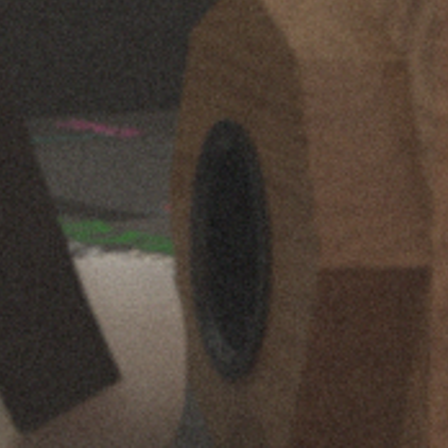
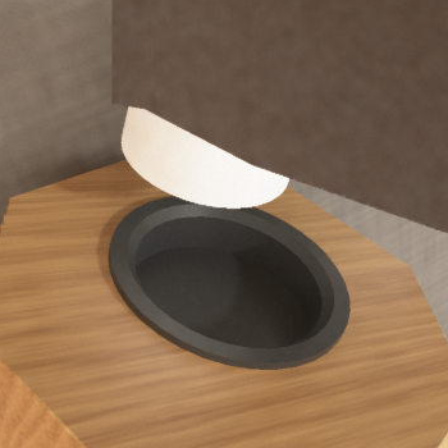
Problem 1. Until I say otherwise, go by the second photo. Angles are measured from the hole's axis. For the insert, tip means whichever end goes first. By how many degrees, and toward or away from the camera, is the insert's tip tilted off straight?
3 degrees, away from the camera.

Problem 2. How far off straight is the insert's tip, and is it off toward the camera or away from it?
3°, away from the camera

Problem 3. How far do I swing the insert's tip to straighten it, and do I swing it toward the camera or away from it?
3°, toward the camera

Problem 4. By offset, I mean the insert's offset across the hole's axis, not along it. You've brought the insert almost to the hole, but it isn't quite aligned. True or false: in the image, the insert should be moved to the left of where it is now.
False

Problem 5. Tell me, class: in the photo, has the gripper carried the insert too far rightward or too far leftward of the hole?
It has carried it too far leftward.

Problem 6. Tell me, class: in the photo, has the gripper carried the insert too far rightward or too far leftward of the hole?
It has carried it too far leftward.

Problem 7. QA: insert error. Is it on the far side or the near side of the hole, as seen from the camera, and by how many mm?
Far side, 17 mm

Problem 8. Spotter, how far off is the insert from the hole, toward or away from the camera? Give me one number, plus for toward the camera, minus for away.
-17 mm
